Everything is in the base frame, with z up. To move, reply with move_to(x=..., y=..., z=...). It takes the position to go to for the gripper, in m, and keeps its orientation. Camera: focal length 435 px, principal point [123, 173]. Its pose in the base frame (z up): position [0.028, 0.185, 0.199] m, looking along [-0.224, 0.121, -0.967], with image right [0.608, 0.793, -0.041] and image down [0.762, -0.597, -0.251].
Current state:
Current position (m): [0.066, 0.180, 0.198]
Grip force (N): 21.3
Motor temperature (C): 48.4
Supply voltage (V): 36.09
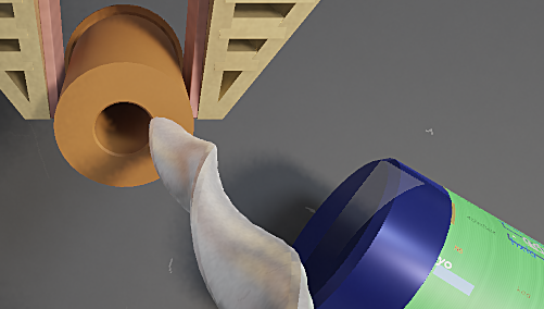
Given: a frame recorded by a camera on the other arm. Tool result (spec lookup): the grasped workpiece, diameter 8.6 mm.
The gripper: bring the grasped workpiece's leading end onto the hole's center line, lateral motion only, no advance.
move_to(x=0.062, y=0.174, z=0.198)
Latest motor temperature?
48.4 C
